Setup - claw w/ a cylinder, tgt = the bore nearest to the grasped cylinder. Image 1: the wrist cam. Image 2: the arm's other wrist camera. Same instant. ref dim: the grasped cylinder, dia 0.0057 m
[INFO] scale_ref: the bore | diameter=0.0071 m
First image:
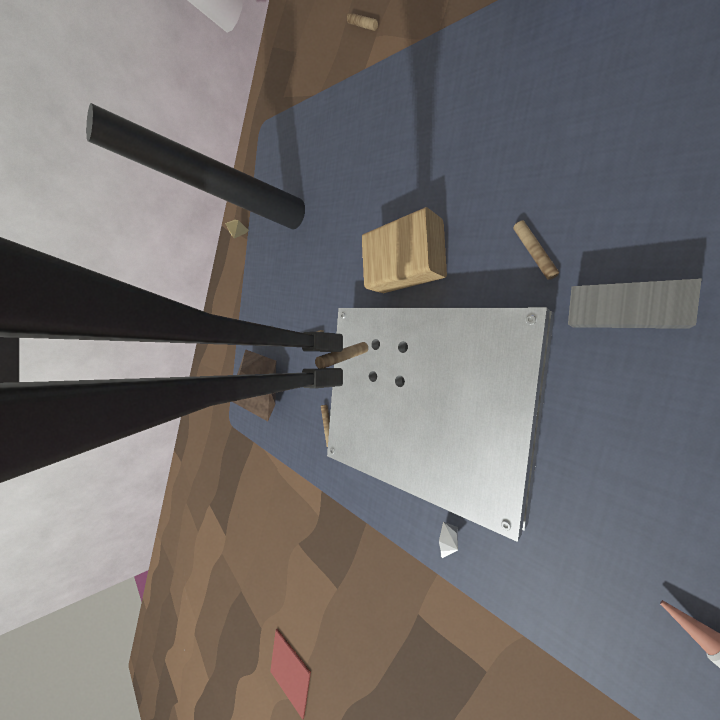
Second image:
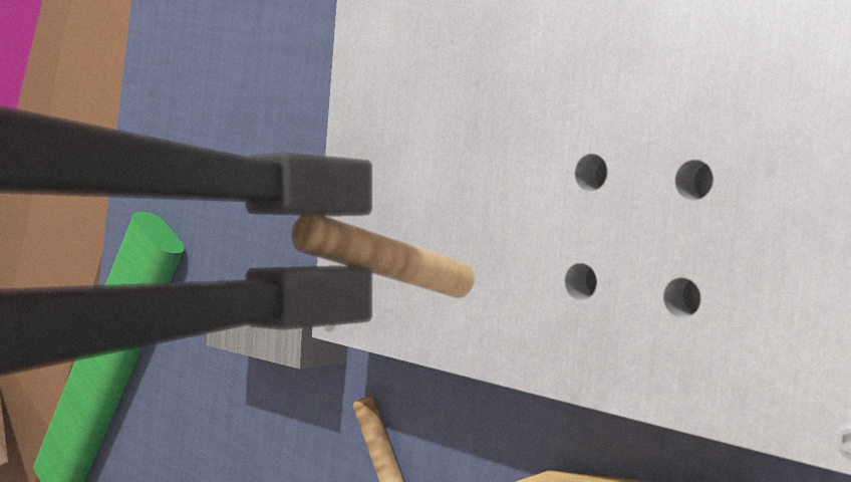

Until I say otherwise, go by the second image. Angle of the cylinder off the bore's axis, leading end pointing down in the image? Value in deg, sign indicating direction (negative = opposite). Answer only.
14
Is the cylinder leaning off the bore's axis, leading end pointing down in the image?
Yes
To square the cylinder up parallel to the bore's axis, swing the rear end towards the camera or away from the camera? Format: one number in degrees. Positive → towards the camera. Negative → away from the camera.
2
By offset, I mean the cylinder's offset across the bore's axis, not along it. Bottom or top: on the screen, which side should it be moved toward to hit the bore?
bottom
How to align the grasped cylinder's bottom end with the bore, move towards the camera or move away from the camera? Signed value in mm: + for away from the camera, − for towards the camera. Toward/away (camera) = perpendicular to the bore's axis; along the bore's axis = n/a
0.1
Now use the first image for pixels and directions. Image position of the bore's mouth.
(402, 347)
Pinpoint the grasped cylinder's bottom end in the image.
(364, 347)
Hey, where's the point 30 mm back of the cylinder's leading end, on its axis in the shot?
(324, 361)
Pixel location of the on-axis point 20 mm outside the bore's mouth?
(382, 345)
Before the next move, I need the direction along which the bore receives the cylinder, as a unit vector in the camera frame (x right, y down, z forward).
[0.65, 0.00, 0.76]
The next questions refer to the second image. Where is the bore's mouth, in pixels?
(580, 281)
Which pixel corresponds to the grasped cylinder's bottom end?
(463, 281)
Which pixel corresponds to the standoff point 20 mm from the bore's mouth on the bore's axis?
(519, 285)
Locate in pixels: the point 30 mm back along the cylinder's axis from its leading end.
(322, 237)
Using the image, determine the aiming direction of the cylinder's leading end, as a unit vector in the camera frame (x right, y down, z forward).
[0.68, 0.23, 0.70]
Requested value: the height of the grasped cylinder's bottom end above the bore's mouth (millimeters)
35.6 mm
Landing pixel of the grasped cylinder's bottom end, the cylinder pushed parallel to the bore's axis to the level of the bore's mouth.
(580, 275)
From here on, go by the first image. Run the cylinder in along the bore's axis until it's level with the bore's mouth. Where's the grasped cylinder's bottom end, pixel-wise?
(402, 349)
